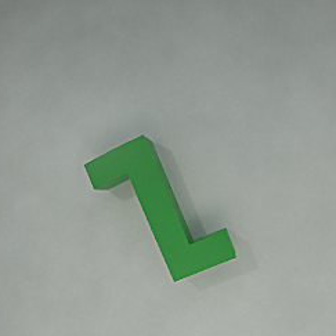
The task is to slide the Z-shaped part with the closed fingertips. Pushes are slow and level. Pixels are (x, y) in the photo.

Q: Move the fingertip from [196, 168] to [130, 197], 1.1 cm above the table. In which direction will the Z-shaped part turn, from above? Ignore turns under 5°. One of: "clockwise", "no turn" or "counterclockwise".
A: counterclockwise
